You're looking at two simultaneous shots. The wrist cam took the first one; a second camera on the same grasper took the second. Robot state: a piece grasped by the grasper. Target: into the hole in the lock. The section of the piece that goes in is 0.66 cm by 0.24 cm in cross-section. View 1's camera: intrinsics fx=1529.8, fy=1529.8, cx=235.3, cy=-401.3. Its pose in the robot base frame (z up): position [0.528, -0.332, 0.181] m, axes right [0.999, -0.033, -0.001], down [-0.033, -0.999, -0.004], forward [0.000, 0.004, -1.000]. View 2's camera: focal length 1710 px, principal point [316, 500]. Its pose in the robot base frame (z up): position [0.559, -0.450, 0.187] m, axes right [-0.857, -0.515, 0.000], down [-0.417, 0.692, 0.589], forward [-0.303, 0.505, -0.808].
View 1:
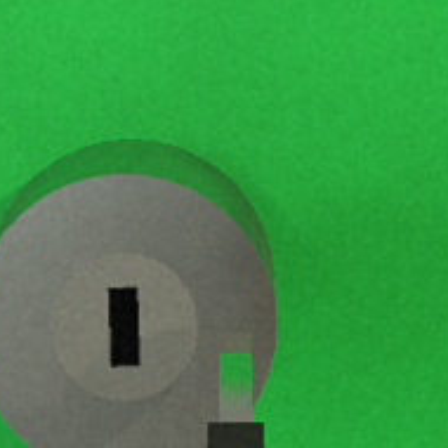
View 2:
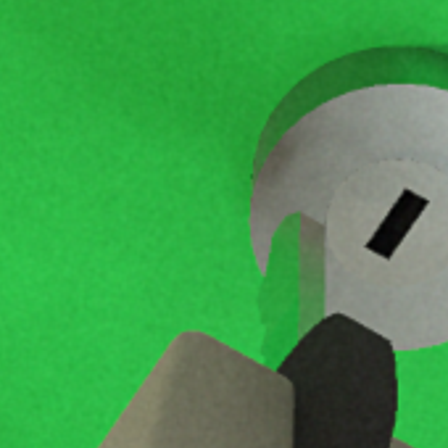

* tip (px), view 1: [235, 345]
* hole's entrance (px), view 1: [124, 326]
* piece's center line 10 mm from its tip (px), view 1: [235, 410]
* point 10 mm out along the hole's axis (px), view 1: [115, 385]
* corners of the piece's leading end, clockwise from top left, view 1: [221, 332], [250, 332], [250, 357], [221, 357]
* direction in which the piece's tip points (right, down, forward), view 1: [0.00, 0.00, 1.00]
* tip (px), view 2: [290, 232]
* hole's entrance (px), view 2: [396, 224]
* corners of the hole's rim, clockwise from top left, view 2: [405, 187], [430, 201], [388, 260], [364, 246]
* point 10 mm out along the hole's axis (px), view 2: [401, 278]
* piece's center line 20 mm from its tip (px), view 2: [288, 355]
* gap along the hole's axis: 8 mm
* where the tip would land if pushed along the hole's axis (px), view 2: [292, 190]
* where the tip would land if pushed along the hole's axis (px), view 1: [235, 300]
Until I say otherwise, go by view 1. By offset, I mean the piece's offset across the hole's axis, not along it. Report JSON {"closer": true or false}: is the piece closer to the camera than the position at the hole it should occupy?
{"closer": true}
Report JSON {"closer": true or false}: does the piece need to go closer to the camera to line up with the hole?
{"closer": false}
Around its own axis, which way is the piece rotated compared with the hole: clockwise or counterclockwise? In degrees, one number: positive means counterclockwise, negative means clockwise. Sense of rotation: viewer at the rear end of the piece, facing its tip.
-2
